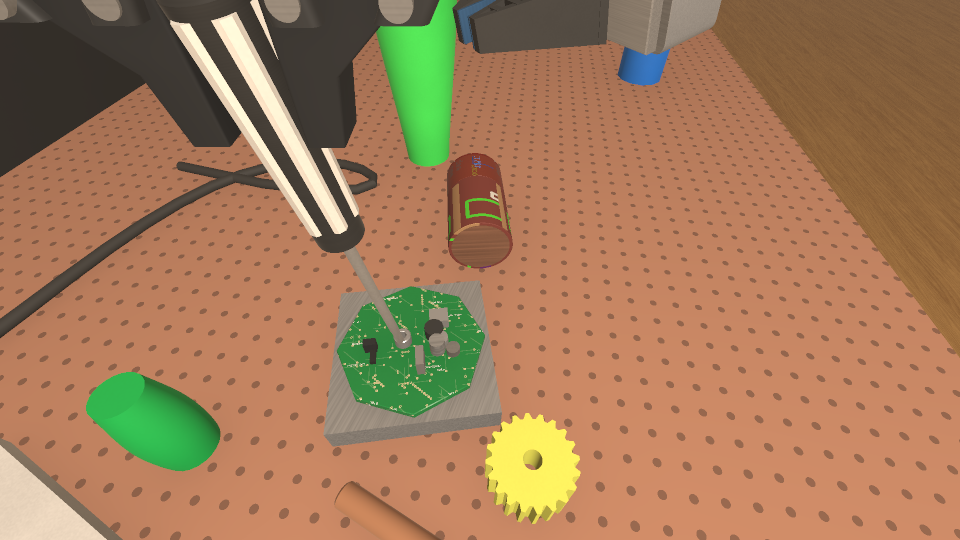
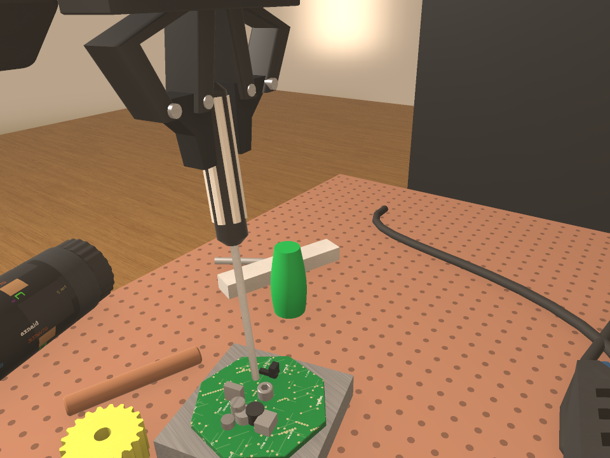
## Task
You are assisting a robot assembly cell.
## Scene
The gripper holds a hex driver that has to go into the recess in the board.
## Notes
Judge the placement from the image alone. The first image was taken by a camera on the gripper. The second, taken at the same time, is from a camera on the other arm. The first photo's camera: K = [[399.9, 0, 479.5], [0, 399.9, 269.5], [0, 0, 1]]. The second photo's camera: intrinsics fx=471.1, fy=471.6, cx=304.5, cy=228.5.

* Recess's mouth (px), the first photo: (402, 334)
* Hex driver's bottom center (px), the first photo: (400, 340)
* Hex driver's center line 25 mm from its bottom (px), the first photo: (383, 310)
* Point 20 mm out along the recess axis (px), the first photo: (394, 305)
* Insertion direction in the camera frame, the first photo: [-0.01, 0.66, 0.75]
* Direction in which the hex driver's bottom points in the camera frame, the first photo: [0.06, 0.55, 0.83]
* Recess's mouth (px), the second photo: (265, 387)
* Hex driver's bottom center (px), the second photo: (255, 378)
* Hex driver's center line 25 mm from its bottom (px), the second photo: (247, 329)
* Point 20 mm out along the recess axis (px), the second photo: (262, 351)
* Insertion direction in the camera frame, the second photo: [0.02, 0.90, 0.44]
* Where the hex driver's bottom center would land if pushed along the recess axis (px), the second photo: (256, 384)
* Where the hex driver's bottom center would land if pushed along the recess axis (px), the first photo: (401, 344)

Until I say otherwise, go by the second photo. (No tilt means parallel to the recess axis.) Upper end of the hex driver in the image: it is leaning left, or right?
left

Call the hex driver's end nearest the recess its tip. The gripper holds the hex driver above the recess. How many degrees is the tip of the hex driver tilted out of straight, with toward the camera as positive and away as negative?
+8.1°

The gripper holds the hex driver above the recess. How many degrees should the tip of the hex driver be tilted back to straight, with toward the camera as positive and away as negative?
-8.1°

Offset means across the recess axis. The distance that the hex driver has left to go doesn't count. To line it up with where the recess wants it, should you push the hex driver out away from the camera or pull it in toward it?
Pull in

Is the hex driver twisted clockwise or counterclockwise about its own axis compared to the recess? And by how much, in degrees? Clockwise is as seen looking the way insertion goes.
Hard to tell from this view: probably between 26.0° clockwise and 5.0° counterclockwise. I'd look again from closer, or from another side.

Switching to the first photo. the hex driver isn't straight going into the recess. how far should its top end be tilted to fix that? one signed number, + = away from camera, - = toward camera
+6.1°

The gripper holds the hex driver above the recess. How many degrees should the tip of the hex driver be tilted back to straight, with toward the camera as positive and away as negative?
+6.1°
